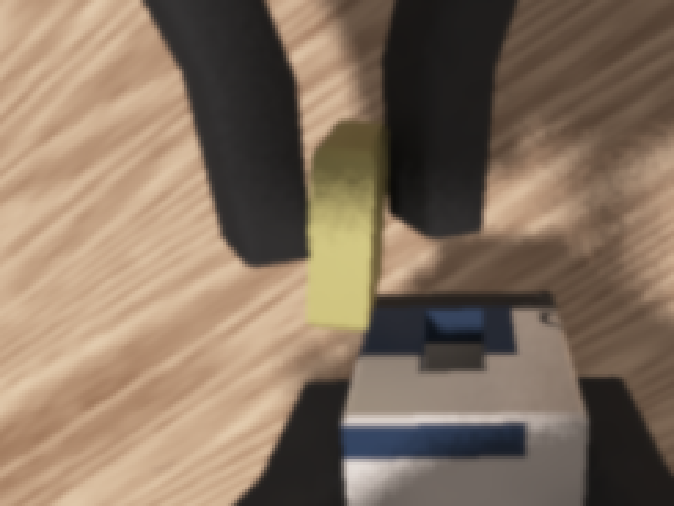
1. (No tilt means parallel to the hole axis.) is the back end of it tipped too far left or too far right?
right

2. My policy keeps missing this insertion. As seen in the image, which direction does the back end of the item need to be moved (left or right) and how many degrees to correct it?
Left, 6.2 degrees

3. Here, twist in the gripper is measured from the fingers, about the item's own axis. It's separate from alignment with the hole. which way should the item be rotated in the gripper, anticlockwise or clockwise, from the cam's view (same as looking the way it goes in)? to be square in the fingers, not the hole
anticlockwise

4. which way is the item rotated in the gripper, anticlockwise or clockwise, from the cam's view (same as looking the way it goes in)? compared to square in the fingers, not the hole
clockwise

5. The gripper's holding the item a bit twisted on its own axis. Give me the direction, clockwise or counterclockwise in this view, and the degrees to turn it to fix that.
Counterclockwise, 27.2°

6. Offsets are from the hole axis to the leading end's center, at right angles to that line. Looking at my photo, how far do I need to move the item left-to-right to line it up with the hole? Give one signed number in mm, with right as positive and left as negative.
+13.2 mm

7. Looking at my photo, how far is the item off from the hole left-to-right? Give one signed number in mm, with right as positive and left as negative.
-13.2 mm
